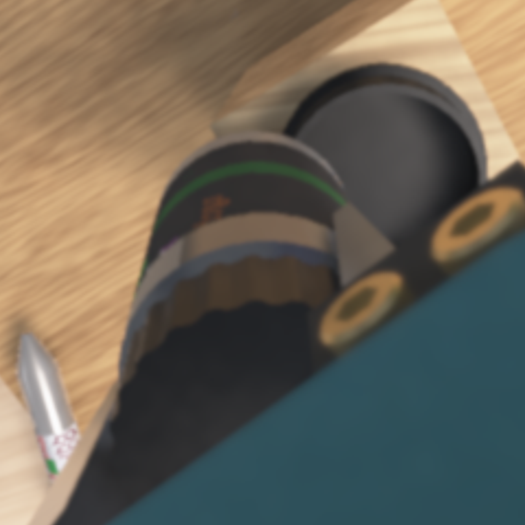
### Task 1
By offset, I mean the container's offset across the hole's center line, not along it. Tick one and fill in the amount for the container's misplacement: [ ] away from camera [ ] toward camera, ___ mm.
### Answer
Away from camera, 3.4 mm
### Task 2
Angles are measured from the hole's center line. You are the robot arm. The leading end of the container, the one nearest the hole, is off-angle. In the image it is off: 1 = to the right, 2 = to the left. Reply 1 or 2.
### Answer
2
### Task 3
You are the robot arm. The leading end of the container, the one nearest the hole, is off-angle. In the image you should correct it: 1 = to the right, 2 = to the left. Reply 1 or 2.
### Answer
1
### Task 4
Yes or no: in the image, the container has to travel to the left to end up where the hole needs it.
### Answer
No
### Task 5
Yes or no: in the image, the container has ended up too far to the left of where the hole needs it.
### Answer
Yes
